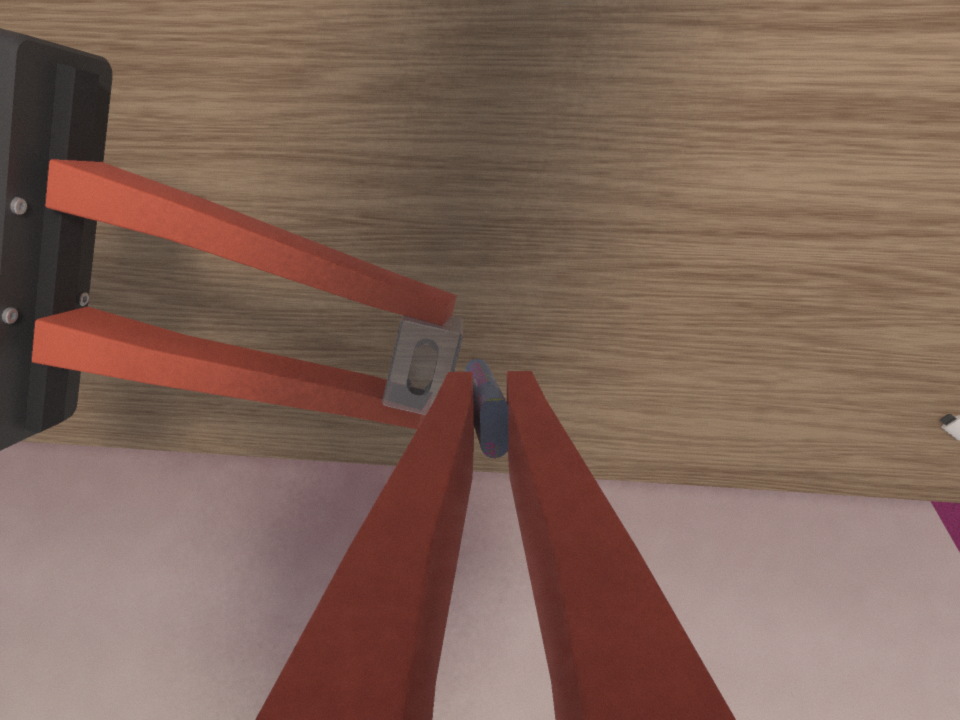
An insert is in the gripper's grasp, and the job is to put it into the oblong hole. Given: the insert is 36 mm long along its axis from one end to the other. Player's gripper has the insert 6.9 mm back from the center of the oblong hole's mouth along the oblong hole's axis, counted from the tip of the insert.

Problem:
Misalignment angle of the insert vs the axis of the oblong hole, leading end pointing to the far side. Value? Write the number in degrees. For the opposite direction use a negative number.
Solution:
1
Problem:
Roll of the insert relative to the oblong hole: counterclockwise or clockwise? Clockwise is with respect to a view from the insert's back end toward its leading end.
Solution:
Counterclockwise
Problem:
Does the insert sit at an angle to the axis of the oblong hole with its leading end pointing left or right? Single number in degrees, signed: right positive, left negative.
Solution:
-5
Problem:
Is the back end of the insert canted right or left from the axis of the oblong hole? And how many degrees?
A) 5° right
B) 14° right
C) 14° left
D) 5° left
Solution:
A
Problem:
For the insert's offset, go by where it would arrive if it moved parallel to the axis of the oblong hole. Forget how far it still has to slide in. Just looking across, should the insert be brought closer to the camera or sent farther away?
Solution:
closer
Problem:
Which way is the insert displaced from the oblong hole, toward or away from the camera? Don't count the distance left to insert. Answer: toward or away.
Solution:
away
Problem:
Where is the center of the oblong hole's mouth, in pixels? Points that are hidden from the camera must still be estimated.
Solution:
(422, 370)
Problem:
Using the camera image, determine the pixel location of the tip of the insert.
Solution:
(477, 384)
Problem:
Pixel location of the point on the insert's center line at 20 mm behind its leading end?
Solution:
(486, 406)
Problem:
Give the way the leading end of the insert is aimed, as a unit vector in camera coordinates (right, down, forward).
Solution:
[-0.12, -0.24, 0.96]
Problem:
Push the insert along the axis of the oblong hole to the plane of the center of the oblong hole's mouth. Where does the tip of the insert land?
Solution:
(477, 377)
